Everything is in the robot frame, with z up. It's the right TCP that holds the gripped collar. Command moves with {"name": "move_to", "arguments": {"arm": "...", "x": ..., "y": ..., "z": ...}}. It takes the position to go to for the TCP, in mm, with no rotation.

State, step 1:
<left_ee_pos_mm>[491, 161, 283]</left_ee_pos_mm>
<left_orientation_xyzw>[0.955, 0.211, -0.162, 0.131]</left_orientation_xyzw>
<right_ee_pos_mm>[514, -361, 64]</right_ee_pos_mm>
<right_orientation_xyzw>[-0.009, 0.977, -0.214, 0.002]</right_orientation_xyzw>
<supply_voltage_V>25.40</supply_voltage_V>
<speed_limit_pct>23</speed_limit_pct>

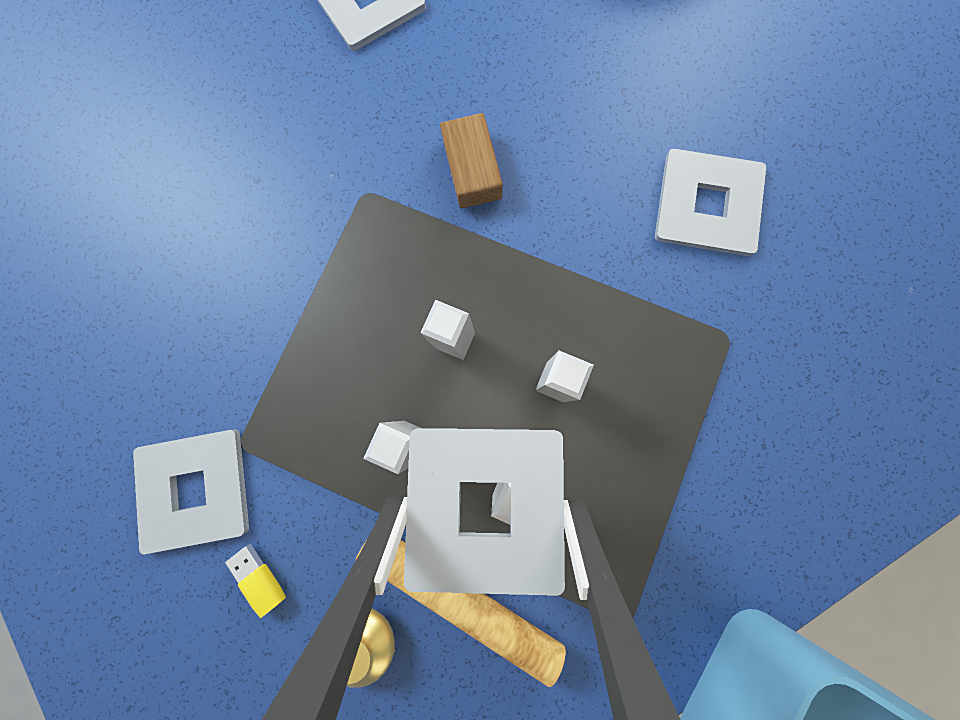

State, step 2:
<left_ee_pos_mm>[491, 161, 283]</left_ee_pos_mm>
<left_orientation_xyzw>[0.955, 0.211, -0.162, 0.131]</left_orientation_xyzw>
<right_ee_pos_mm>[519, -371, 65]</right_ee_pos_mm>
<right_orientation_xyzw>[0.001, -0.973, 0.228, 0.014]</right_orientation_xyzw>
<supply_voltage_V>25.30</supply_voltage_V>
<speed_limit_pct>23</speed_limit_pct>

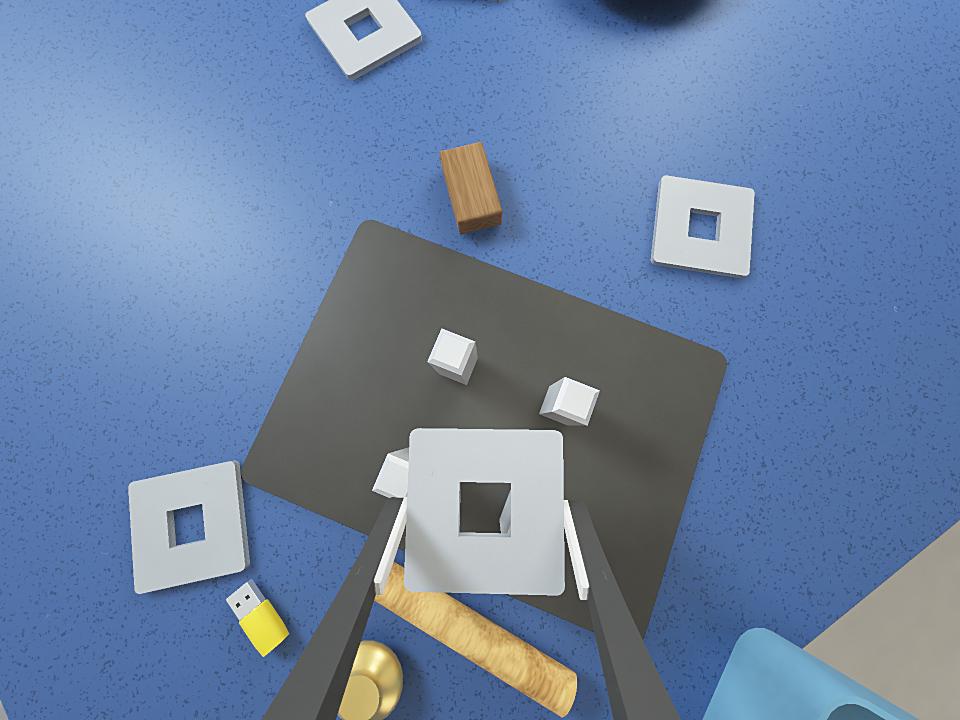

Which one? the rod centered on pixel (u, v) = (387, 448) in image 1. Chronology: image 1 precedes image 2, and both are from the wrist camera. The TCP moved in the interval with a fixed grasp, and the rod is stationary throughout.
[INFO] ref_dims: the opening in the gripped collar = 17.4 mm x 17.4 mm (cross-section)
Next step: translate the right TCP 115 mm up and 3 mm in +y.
{"name": "move_to", "arguments": {"arm": "right", "x": 519, "y": -368, "z": 180}}
